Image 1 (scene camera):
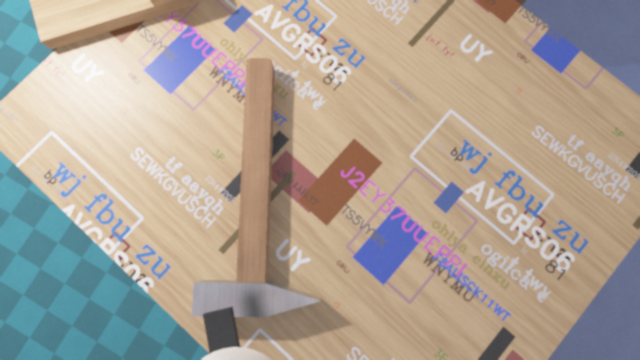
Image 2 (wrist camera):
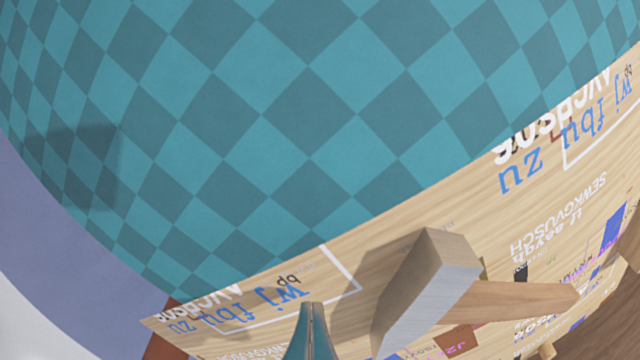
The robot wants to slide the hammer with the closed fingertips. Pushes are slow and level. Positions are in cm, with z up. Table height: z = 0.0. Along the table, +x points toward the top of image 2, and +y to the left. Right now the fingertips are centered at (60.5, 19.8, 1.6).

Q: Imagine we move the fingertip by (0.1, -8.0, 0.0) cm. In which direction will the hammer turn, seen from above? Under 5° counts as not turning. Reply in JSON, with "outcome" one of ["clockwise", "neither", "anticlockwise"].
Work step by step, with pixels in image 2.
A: The push goes from (311, 304) to (469, 289).
In image 2, it goes mostly right.
The center of mass is at (431, 301). Projected to the push's height, it's at (434, 307).
The push's line passes above the center of mass.
Pushing right, above the center of mass, turns it clockwise.
Answer: {"outcome": "clockwise"}

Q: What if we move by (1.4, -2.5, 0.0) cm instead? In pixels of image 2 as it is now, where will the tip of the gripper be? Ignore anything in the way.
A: (370, 284)

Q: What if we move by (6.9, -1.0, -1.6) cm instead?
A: (337, 149)

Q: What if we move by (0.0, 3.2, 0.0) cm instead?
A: (244, 301)

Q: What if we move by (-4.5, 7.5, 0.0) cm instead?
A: (195, 335)

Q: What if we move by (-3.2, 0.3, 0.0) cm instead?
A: (308, 336)

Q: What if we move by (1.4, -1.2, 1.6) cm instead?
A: (342, 317)
